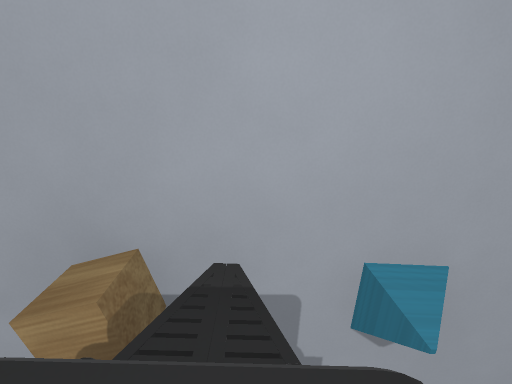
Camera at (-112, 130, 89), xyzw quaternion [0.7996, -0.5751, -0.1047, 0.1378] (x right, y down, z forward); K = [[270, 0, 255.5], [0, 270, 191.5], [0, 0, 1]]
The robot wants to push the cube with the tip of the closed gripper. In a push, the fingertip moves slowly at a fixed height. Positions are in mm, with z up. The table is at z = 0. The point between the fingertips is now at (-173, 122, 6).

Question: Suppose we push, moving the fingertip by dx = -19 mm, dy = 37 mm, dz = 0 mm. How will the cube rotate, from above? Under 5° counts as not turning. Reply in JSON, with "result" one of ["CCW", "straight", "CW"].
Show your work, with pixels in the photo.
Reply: The push goes from (226, 271) to (116, 283).
In the photo, it goes mostly left.
The center of mass is at (101, 313). Projected to the push's height, it's at (112, 297).
The push's line passes above the center of mass.
Pushing left, above the center of mass, turns it counterclockwise.
Answer: {"result": "CCW"}
